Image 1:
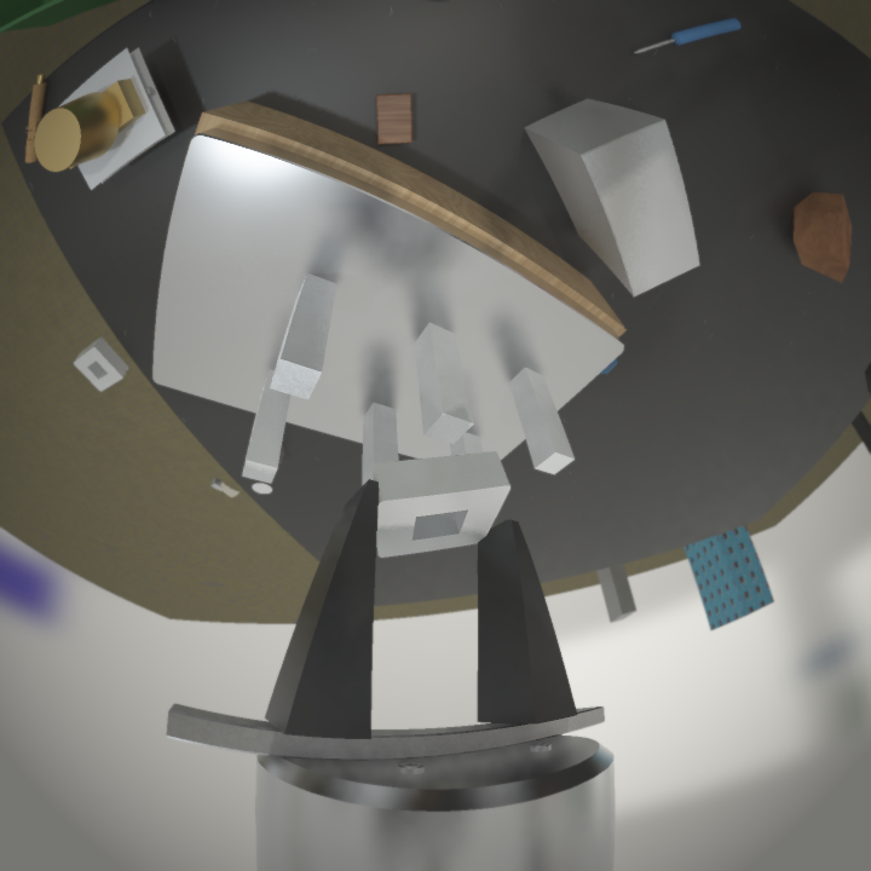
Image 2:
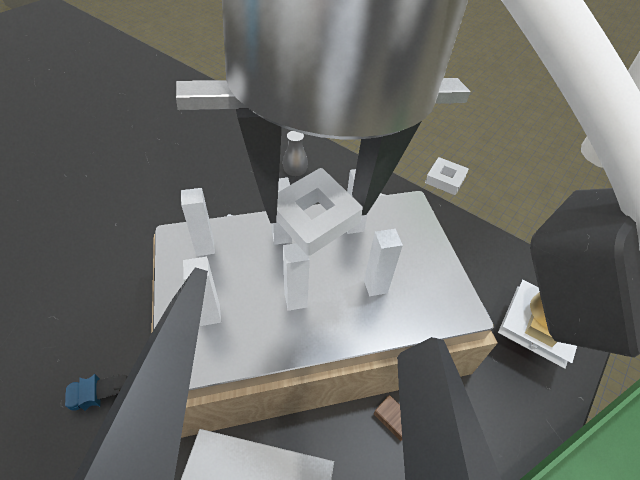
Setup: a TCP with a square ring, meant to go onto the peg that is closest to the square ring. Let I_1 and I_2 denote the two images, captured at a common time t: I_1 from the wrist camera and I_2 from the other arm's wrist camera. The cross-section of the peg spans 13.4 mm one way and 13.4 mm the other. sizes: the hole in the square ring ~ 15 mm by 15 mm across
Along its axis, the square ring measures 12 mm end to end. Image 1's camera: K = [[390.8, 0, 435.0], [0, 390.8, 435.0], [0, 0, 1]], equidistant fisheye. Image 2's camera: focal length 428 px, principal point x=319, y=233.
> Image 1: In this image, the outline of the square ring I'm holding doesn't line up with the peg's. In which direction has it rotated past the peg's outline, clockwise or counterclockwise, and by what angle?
Counterclockwise, 24°.
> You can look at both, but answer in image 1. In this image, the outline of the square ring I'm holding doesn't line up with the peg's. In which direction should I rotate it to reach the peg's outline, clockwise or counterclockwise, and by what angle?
Clockwise, 24°.
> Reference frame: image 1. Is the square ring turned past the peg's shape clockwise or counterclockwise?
counterclockwise
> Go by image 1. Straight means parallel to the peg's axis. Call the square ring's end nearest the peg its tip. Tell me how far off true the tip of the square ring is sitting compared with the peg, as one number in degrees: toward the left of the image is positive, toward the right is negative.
7°
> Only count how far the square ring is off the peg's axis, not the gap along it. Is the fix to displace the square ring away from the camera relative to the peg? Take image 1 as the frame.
Yes
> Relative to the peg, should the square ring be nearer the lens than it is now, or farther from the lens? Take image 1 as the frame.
Farther
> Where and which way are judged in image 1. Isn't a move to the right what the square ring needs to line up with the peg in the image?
Yes
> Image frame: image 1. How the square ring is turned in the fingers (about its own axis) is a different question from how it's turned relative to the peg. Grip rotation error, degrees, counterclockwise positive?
+25°
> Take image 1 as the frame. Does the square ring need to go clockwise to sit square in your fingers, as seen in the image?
Yes
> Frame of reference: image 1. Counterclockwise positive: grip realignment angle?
-25°
